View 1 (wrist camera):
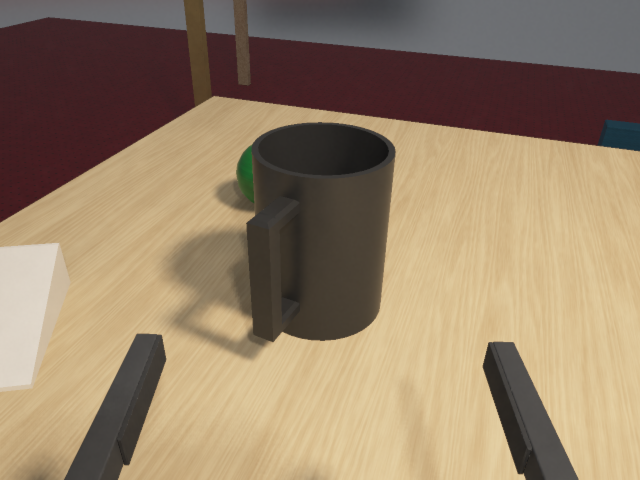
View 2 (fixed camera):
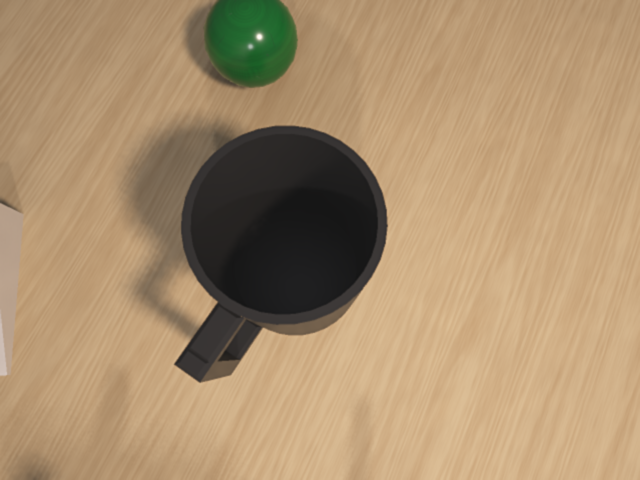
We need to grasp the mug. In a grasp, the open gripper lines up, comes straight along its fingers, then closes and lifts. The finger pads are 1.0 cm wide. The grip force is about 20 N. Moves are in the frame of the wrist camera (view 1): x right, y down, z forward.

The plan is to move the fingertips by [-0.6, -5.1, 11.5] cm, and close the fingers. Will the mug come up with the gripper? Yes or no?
Yes

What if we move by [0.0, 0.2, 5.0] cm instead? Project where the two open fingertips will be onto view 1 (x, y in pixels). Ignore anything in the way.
[201, 326] and [446, 331]

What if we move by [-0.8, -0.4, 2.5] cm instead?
[163, 322] and [440, 328]

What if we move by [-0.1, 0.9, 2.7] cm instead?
[183, 357] and [458, 363]

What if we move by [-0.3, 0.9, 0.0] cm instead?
[154, 376] and [475, 384]

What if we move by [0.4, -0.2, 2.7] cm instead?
[199, 325] and [473, 332]

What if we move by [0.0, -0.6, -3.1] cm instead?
[127, 346] and [524, 355]
